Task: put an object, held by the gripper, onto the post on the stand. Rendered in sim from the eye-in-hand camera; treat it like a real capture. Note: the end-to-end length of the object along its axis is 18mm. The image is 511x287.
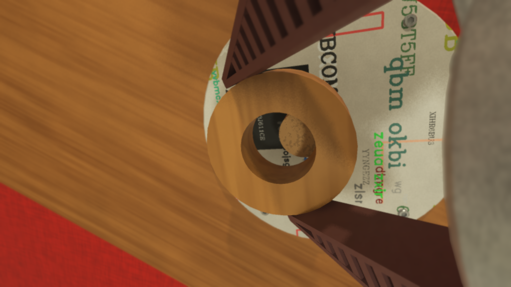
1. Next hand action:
Move the object 7.4 mm to the right and 2.6 mm nearer to the camera. Then guide it straight on.
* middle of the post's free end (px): [302, 134]
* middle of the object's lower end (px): [284, 135]
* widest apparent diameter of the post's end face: 49 px
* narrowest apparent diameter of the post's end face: 46 px
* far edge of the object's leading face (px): [264, 188]
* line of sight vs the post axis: 17°
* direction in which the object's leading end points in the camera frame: [0.24, -0.31, 0.92]
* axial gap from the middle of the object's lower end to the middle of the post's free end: 2.7 mm
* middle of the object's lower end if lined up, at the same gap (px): [302, 136]
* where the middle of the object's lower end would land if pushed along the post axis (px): [285, 134]
